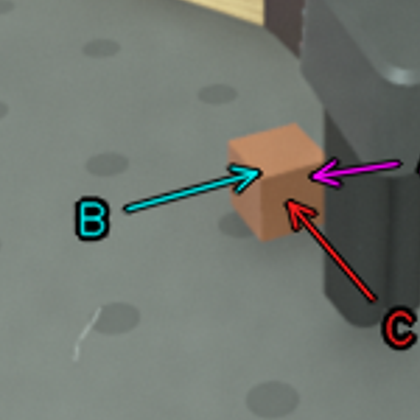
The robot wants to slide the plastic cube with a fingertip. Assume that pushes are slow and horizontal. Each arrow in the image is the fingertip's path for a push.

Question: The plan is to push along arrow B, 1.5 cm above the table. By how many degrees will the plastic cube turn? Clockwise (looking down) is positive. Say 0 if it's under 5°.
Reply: 0
